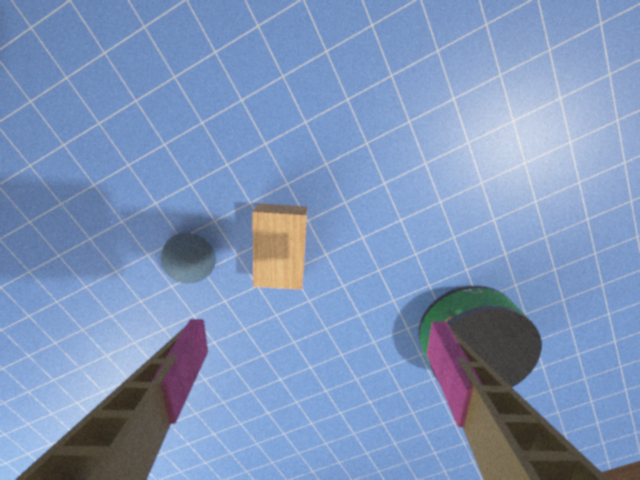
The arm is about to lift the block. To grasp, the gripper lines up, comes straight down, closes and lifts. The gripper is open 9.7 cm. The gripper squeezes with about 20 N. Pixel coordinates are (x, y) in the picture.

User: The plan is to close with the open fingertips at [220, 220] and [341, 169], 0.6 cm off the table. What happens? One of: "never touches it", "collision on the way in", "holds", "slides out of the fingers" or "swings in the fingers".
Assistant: slides out of the fingers
